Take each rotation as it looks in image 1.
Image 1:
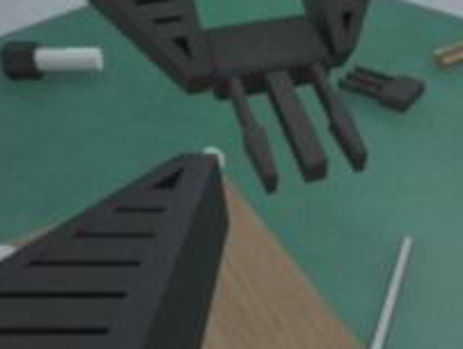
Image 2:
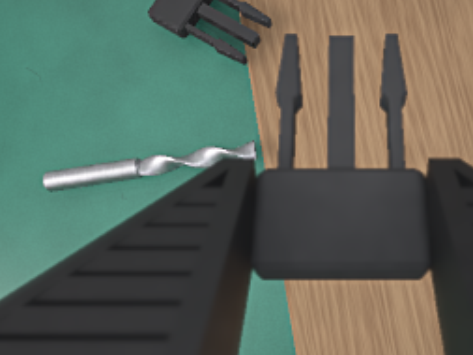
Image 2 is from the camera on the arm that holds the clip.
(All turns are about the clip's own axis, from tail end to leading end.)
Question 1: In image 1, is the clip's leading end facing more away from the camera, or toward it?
toward
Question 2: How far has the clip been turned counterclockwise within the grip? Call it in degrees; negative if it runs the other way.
0
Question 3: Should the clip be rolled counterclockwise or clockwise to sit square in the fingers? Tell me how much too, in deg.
0 degrees
